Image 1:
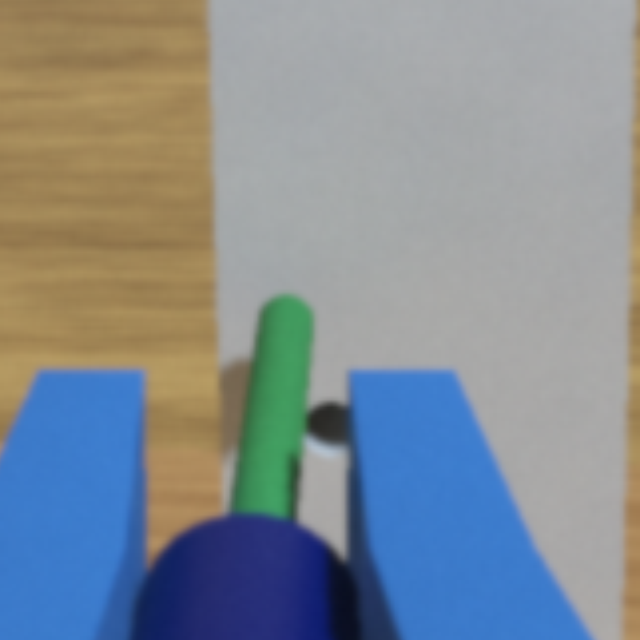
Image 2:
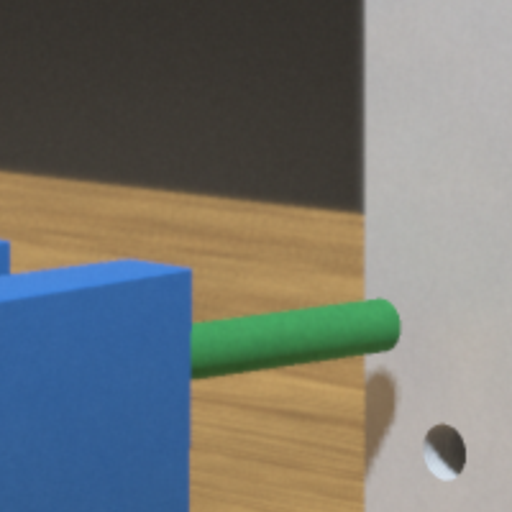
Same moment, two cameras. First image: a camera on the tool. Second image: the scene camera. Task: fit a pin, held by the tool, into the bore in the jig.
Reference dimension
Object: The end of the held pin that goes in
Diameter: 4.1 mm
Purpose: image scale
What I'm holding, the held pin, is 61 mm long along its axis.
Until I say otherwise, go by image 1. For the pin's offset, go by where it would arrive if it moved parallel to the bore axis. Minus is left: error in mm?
-2.7 mm

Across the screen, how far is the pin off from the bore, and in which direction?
2.7 mm to the left

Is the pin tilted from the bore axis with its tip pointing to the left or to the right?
right

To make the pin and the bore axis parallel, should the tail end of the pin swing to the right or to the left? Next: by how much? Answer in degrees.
3° right

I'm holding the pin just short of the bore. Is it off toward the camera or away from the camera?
It's off toward the camera.
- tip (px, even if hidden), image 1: (286, 319)
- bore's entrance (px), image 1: (331, 429)
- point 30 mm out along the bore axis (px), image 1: (348, 621)
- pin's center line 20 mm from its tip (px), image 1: (273, 428)
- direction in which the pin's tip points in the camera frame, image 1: [0.06, -0.26, 0.96]
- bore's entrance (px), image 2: (444, 452)
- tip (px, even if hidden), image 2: (386, 324)
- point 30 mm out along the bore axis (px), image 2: (166, 509)
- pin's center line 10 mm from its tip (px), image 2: (291, 337)
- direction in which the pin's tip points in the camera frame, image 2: [0.69, -0.07, 0.72]
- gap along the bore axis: 3.1 mm
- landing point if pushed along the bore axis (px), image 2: (413, 320)
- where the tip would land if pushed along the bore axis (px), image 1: (286, 304)
